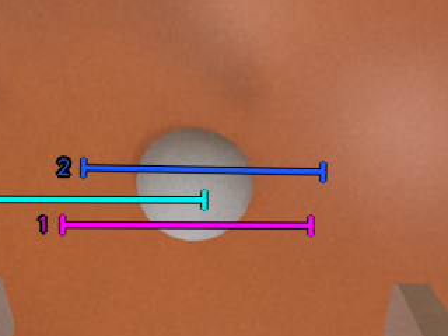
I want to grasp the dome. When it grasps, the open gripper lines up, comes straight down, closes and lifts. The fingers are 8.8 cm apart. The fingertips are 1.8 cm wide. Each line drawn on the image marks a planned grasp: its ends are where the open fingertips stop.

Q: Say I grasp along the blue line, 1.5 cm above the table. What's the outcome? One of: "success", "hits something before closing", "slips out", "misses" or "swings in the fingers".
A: slips out
